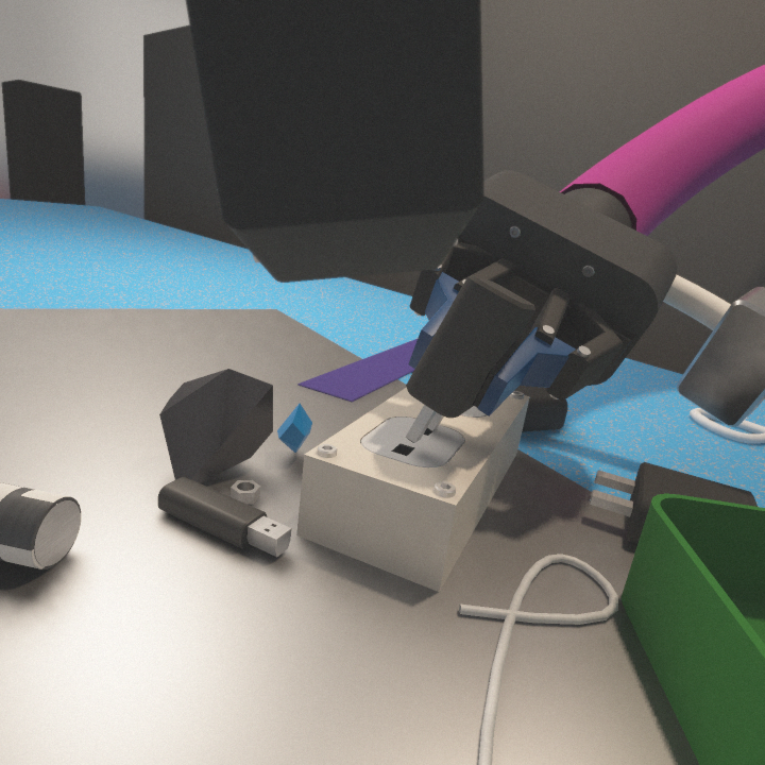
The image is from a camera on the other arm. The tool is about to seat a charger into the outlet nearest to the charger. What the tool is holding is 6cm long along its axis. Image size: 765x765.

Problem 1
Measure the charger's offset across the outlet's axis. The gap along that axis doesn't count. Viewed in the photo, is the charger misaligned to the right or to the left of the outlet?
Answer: Right
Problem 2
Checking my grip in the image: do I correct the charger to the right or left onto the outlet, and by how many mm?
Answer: Left, 2.2 mm
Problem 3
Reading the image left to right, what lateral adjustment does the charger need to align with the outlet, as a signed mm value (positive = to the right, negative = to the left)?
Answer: -2.2 mm
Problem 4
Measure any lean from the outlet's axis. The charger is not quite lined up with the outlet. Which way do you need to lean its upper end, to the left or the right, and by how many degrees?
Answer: To the left, 20°
